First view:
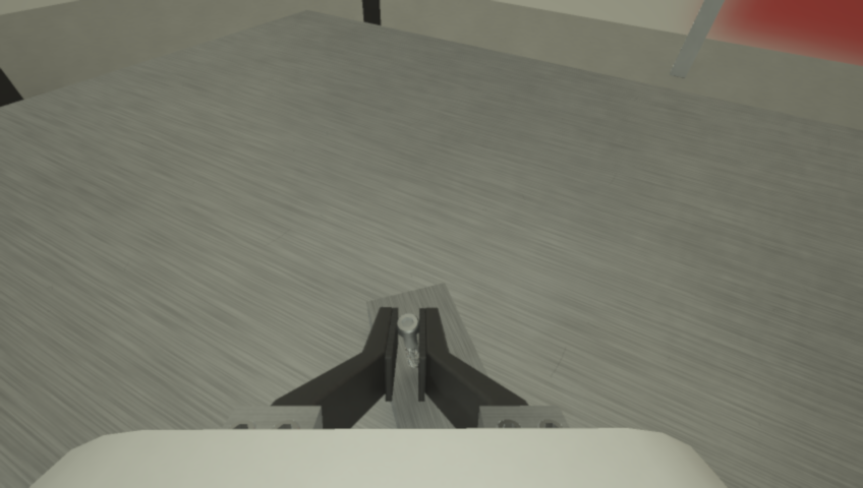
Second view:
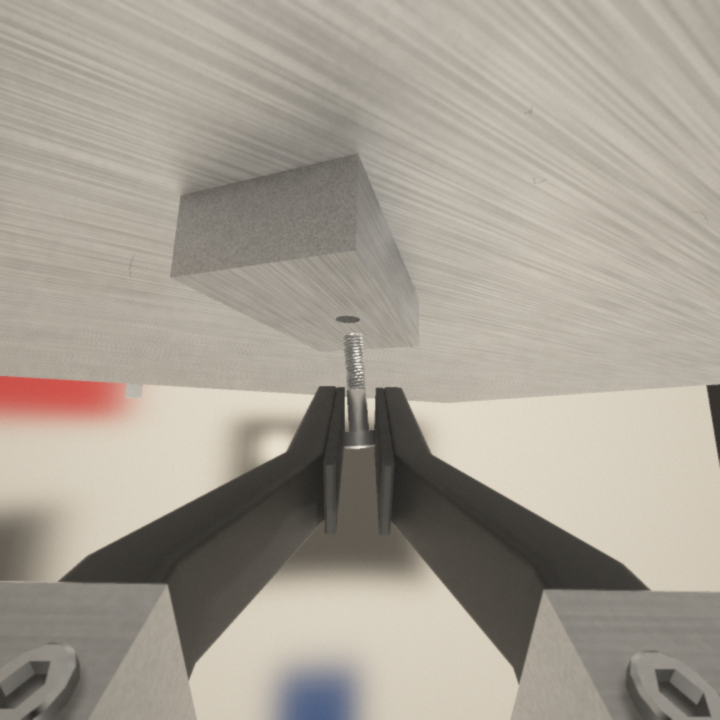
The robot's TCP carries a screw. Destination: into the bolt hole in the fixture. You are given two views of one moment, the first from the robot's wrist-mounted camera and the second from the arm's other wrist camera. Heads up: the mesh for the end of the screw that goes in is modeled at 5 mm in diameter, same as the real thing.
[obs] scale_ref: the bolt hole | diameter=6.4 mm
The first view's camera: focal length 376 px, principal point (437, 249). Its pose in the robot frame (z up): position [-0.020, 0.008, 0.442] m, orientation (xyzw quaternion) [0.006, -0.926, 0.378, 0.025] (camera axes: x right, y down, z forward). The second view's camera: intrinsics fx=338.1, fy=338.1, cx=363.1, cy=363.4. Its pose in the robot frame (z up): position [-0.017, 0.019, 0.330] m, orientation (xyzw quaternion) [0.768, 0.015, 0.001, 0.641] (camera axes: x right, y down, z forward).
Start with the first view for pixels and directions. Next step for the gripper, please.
Swing the screw's rear end 5° right, pivoting on its leading end. Move the screw 1.4 mm right and 3.4 mm farther from the camera. Then slide it straight in.
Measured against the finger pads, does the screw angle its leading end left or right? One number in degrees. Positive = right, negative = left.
5
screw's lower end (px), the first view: (414, 361)
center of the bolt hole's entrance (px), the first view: (418, 360)
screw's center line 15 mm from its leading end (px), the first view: (410, 341)
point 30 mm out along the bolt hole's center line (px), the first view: (419, 317)
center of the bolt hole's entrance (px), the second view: (347, 319)
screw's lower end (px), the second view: (352, 335)
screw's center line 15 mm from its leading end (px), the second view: (356, 394)
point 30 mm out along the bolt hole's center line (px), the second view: (344, 436)
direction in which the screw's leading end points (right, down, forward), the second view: [-0.07, -0.98, 0.18]
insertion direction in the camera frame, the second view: [0.02, -0.98, 0.18]
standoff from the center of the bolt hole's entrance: 5.1 mm
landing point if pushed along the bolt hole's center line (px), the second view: (353, 315)
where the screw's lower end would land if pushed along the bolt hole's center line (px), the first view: (414, 368)
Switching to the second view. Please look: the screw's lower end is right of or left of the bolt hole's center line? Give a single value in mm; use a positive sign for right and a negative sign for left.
1.3
